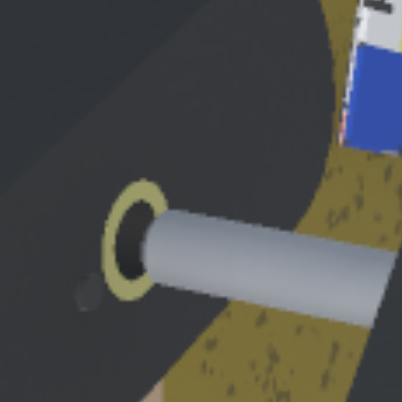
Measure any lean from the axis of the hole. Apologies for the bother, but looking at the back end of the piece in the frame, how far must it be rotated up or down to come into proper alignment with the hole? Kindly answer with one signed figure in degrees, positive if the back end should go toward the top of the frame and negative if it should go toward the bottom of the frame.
+2°
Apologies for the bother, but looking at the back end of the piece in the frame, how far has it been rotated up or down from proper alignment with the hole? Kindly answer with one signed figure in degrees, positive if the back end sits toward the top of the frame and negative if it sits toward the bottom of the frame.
-2°
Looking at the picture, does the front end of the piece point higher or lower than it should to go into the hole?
higher
